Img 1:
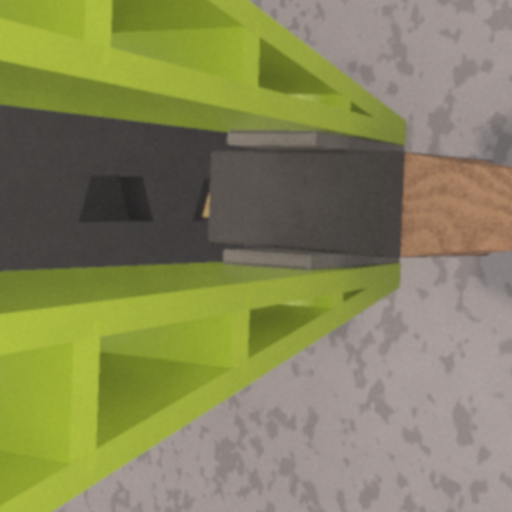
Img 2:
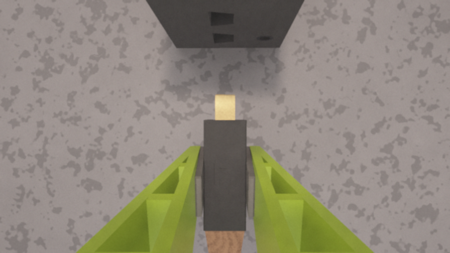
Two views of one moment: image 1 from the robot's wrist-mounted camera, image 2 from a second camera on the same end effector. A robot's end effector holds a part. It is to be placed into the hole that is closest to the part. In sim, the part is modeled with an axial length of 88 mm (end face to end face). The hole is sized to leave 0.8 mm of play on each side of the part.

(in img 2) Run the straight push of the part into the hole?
Not yet. Tilt the part's back end 3° toward the viewer, pivoting on its tip. Shift the part 1.4 mm to the left and 7.4 mm toward the viewer. Then guide it straight in.
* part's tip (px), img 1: [233, 196]
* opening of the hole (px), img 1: [117, 199]
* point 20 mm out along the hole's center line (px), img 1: [176, 201]
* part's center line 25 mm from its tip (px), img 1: [332, 201]
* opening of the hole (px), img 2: [221, 19]
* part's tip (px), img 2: [225, 95]
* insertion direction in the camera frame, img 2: [0.00, -1.00, 0.03]
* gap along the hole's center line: 26.7 mm
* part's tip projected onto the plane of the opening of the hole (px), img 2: [225, 25]
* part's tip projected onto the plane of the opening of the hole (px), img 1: [152, 193]
